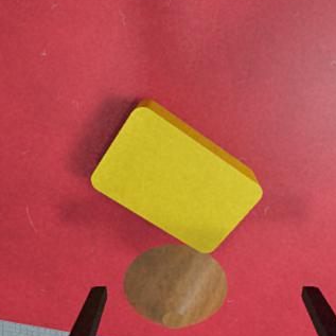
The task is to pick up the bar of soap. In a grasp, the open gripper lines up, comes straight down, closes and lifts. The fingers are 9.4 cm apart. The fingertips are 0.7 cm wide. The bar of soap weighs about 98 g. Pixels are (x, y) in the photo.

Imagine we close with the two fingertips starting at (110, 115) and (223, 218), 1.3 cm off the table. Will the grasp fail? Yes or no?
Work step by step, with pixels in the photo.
Way in: a finger hits the bar of soap at (232, 228).
Answer: Yes
